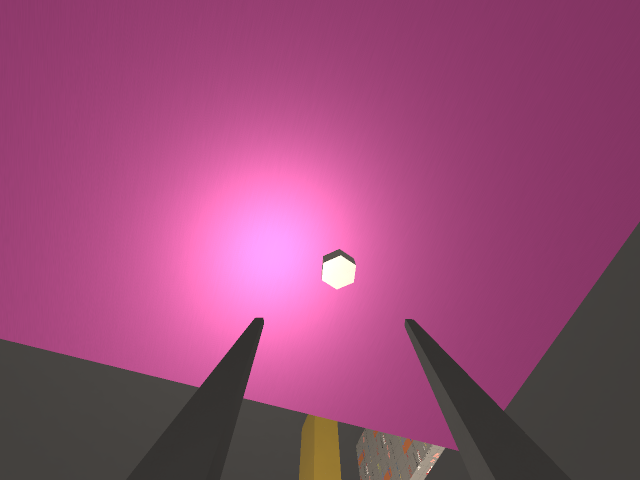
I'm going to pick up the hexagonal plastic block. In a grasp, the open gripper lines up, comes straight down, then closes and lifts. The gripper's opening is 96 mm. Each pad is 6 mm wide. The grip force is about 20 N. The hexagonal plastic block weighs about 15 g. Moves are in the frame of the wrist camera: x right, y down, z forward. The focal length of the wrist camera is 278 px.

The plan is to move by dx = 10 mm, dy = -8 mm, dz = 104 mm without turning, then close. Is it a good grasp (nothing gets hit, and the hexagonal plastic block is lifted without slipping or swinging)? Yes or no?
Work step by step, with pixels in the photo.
Open fingertips: [293, 283] and [384, 285]
Their height above the table: 6 mm
Way in: clear.
The fingers overlap it by 12 mm from their tips.
They only catch its edge, so the first finger pushes it aside.
Answer: No
